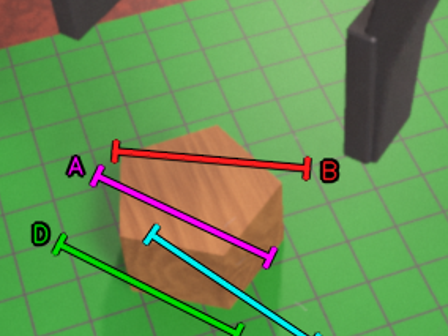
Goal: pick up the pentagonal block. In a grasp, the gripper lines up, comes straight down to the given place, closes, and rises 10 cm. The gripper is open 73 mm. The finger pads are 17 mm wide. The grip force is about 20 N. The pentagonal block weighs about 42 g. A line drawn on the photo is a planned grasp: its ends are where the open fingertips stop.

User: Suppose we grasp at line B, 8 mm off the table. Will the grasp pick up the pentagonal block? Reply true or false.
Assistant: false
